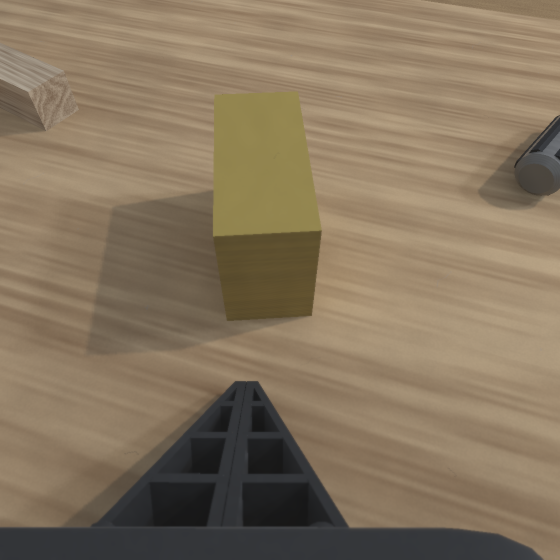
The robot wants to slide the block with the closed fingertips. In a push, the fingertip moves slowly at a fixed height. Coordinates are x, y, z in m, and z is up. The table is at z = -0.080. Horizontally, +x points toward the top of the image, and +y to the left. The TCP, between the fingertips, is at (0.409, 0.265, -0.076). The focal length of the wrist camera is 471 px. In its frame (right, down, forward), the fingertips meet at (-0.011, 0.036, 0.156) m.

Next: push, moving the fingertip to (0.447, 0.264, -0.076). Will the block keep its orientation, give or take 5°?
Yes.

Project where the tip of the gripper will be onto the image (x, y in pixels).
(253, 293)

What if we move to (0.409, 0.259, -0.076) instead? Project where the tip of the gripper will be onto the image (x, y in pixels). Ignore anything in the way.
(263, 388)
